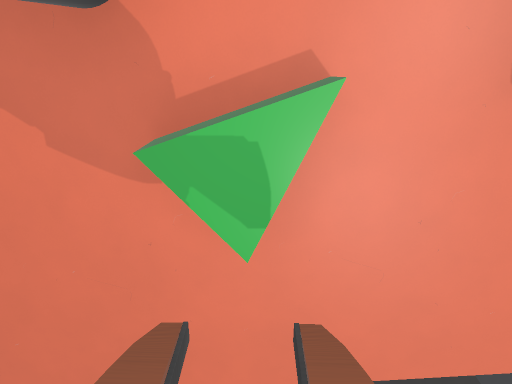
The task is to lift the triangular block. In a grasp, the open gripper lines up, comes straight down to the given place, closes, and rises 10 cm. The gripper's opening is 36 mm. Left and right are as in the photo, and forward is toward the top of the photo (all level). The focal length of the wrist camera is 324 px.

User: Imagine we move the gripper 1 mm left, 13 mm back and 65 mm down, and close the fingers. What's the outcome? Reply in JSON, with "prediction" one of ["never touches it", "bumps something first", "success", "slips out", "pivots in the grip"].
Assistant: {"prediction": "never touches it"}
